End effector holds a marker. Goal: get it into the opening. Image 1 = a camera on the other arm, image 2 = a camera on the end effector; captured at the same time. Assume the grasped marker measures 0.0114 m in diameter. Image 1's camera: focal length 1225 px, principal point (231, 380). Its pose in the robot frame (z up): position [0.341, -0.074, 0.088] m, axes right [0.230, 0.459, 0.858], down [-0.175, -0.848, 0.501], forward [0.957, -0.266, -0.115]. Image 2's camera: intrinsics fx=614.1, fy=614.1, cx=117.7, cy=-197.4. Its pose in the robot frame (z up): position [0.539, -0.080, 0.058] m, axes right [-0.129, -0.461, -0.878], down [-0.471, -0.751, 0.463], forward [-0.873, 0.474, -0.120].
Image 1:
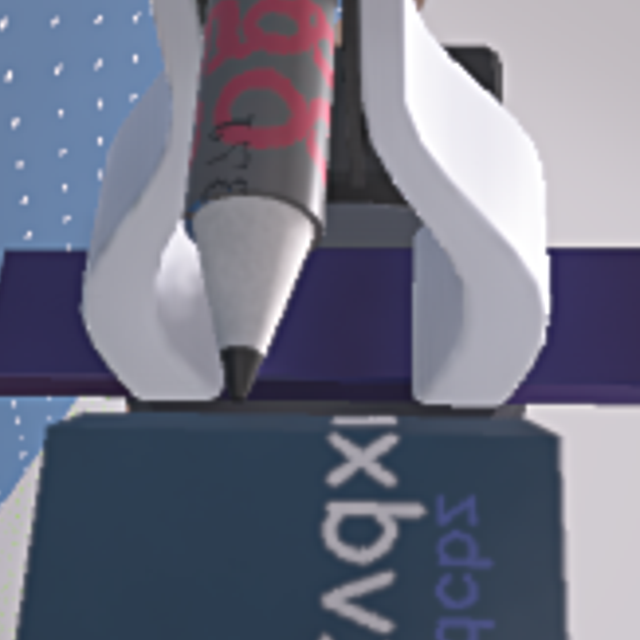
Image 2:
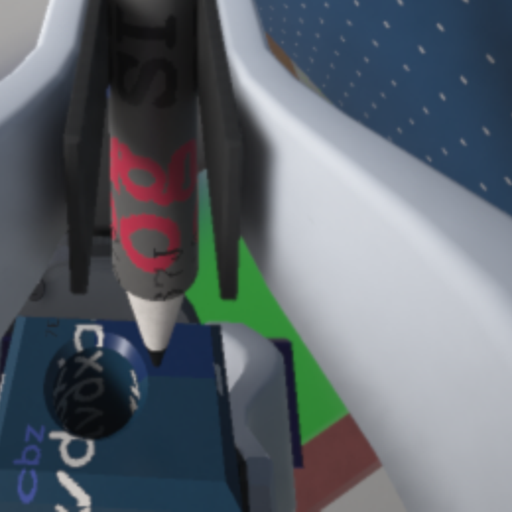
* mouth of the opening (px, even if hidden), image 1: (345, 465)
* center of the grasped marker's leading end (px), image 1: (237, 399)
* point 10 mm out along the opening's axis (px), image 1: (350, 339)
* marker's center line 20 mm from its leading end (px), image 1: (256, 177)
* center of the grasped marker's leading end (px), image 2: (156, 363)
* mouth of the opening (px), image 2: (95, 381)
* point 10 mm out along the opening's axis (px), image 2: (94, 317)
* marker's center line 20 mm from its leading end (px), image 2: (154, 227)
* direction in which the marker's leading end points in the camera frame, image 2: [0.02, 0.99, 0.11]
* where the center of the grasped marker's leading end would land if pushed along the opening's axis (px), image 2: (156, 402)
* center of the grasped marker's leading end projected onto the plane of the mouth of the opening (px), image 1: (231, 474)
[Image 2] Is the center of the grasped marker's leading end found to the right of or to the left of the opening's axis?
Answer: right
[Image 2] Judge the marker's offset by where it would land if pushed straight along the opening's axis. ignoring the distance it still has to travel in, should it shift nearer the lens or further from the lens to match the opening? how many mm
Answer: further from the lens, 2.7 mm
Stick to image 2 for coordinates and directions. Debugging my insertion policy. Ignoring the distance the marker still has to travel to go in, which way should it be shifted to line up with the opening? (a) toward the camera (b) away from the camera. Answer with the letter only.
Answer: b
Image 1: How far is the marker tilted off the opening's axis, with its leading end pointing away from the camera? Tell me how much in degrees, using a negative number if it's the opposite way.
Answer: 0
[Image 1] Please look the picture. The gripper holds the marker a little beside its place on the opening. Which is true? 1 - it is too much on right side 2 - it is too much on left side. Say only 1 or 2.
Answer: 2
